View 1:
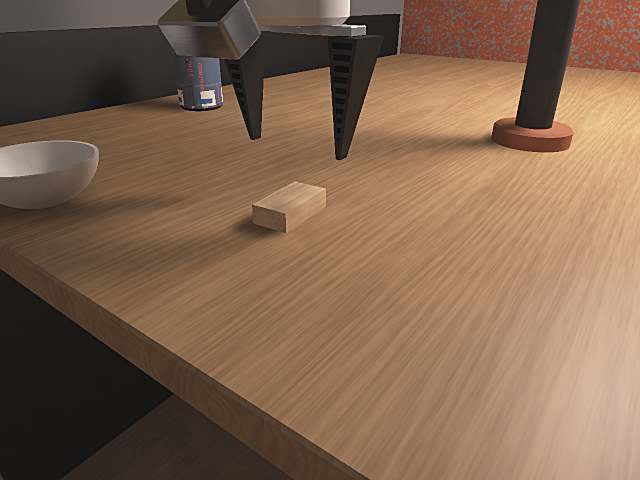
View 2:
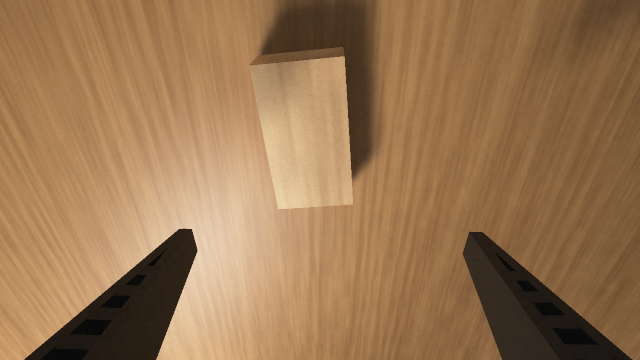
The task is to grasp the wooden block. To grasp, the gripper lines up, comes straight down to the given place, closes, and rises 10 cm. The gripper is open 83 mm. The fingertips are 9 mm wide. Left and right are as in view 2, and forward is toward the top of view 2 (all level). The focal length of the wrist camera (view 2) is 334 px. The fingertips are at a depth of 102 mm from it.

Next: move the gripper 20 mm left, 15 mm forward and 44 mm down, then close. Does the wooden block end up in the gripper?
Yes.

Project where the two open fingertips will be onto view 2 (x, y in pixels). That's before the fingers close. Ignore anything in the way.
(176, 137) and (385, 137)

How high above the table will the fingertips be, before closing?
6 mm

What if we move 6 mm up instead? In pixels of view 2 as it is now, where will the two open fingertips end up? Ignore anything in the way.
(188, 252) and (472, 256)

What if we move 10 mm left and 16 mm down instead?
(182, 208) and (421, 210)

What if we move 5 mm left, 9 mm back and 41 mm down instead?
(221, 190) and (416, 192)

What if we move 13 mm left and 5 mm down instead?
(159, 229) and (419, 232)

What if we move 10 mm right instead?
(228, 240) and (500, 243)

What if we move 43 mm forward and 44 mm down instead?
(214, 63) and (450, 62)

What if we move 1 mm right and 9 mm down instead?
(208, 221) and (460, 224)
